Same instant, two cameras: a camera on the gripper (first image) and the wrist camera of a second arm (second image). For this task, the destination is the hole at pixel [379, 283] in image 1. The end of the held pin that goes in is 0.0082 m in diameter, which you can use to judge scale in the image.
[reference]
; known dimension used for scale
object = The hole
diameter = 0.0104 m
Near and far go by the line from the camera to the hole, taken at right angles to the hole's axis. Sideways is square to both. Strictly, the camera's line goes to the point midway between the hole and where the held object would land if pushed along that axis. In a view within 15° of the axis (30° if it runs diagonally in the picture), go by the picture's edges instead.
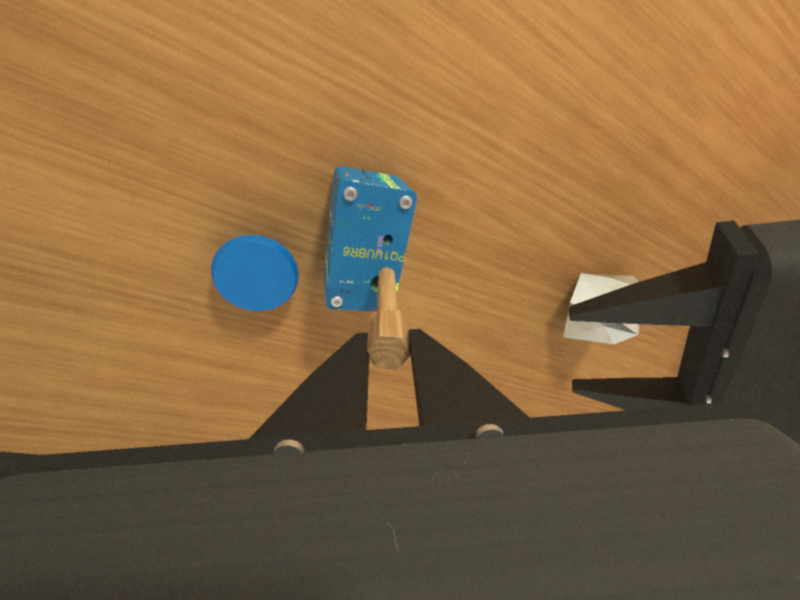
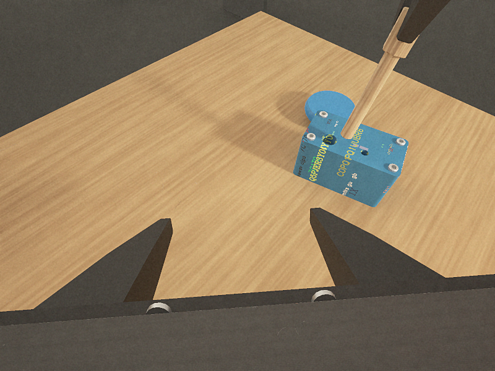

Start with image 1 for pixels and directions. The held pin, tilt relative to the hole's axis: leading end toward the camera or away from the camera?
away
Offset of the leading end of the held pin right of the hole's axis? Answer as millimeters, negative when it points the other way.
5
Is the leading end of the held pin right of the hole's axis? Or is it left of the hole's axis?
right
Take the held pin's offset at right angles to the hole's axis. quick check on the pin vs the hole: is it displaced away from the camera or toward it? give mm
toward the camera, 8 mm
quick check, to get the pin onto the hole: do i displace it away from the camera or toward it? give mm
away from the camera, 8 mm
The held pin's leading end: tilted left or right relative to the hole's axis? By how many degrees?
right, 6.9 deg
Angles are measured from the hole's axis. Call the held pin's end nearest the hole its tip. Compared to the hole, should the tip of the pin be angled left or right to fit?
Left.
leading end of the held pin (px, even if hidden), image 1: (386, 274)
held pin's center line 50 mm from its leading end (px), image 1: (387, 318)
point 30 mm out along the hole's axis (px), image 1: (390, 313)
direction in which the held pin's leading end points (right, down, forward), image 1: [-0.05, -0.39, 0.92]
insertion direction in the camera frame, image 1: [-0.21, -0.49, 0.84]
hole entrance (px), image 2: (329, 139)
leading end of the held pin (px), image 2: (346, 135)
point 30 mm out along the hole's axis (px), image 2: (342, 104)
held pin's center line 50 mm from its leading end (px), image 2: (388, 61)
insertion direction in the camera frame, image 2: [-0.04, 0.58, 0.82]
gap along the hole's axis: 8 mm
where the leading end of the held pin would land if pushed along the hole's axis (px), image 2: (342, 144)
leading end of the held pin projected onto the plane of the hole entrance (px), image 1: (383, 268)
